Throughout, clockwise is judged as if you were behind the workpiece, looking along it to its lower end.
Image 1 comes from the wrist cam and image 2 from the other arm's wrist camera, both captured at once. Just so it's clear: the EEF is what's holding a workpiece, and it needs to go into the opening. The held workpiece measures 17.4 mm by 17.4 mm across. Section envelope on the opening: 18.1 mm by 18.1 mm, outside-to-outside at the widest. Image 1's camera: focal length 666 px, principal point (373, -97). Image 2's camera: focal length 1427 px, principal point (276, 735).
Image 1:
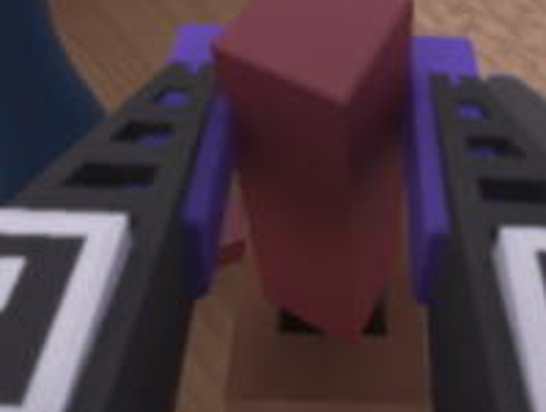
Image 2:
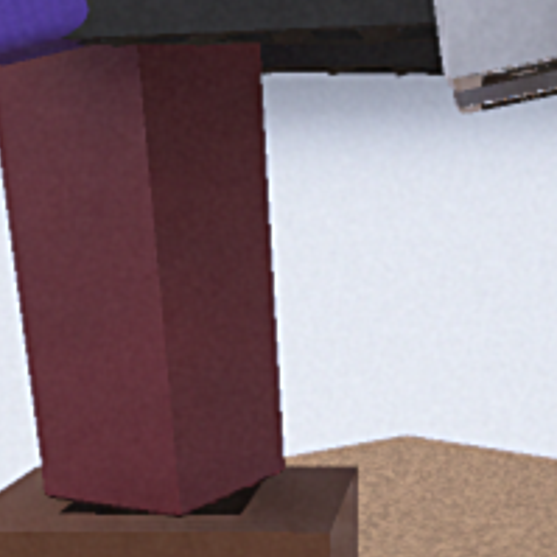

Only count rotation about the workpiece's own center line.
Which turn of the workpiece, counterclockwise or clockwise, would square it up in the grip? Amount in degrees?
counterclockwise, 27.4 degrees
